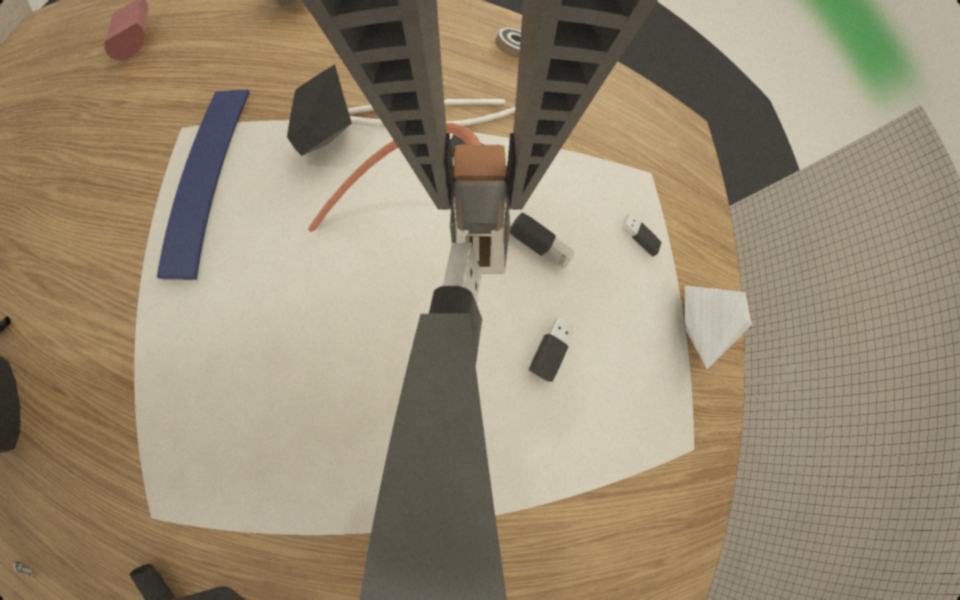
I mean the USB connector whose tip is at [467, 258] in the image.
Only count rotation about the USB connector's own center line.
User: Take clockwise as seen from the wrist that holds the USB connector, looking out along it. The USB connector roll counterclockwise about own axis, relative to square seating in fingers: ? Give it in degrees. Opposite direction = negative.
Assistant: 11.3
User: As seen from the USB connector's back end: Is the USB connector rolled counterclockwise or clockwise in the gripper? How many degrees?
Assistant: counterclockwise, 11.3°
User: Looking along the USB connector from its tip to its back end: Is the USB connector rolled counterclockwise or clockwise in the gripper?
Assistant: clockwise
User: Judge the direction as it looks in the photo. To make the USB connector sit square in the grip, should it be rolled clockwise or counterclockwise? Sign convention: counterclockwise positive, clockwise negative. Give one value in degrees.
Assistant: -11.3
